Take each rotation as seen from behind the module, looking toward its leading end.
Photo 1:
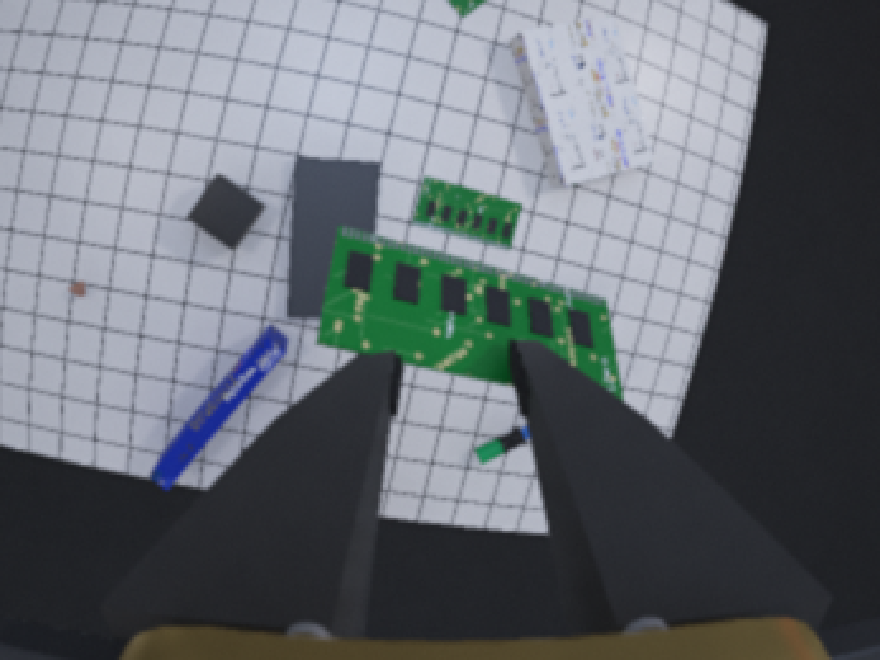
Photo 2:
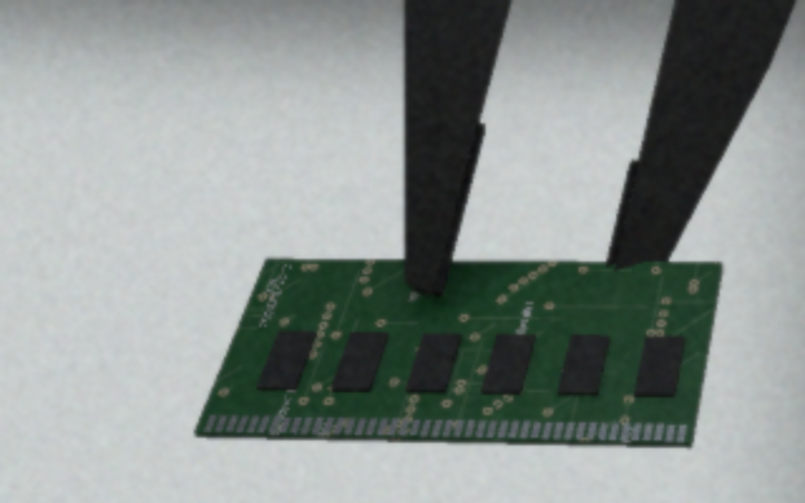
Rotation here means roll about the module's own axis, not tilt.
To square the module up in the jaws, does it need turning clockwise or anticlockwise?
anticlockwise

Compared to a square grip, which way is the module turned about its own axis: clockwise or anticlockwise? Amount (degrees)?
clockwise, 20°
